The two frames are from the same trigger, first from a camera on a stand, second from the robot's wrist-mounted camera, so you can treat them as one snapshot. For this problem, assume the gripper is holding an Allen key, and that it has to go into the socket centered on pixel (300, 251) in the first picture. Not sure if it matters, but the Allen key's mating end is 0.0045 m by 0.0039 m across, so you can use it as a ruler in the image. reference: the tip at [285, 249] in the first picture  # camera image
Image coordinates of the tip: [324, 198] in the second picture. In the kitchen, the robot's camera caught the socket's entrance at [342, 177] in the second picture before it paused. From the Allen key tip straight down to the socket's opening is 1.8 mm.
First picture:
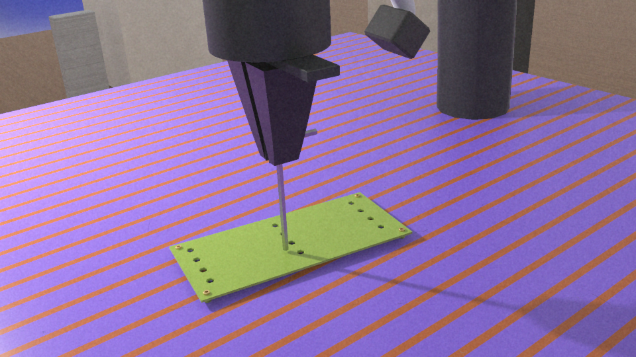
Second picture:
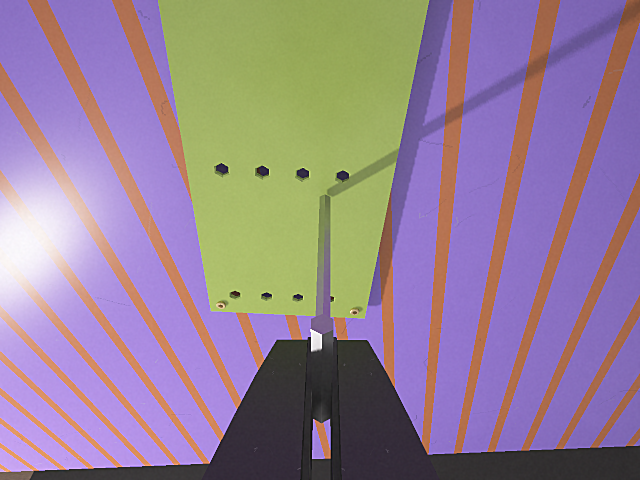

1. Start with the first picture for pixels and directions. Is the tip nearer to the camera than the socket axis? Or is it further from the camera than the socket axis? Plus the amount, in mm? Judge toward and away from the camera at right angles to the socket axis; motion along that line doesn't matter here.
2 mm further
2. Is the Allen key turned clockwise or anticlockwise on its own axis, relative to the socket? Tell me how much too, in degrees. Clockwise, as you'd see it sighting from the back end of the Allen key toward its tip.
3° anticlockwise
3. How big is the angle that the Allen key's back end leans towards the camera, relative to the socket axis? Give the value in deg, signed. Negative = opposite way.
-1
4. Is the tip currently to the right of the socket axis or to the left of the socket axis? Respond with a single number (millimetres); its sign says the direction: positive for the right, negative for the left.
-10
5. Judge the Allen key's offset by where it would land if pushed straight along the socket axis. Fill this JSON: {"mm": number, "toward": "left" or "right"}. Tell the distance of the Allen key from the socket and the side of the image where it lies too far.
{"mm": 10, "toward": "left"}
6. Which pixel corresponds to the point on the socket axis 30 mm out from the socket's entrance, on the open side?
[298, 213]
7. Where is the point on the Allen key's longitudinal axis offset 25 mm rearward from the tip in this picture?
[283, 217]
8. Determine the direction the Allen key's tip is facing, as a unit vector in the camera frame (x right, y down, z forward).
[0.04, 0.90, 0.43]
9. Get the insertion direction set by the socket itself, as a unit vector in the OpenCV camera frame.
[0.05, 0.90, 0.44]
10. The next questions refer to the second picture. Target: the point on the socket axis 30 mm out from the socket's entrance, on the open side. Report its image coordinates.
[346, 229]
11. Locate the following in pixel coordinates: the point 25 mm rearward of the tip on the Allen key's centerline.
[324, 242]
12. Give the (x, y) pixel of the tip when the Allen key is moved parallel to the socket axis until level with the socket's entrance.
[324, 196]
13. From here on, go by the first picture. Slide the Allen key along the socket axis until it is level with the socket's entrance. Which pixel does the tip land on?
[285, 251]
